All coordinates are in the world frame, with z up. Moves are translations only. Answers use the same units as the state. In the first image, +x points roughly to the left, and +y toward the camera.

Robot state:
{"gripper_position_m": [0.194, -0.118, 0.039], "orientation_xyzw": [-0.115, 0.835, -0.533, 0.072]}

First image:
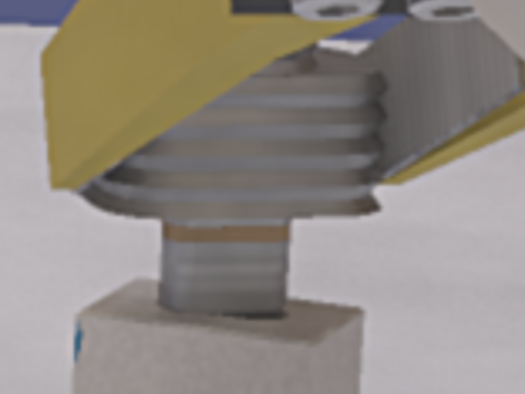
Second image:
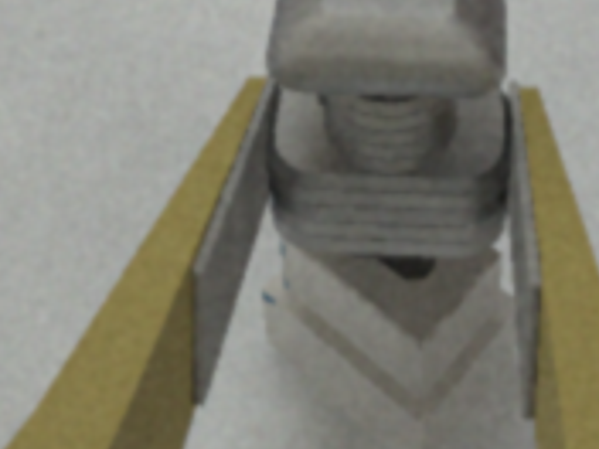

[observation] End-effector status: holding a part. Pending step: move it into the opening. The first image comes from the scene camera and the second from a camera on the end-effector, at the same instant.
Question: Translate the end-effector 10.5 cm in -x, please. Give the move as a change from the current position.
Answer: [-0.105, 0.000, 0.000]
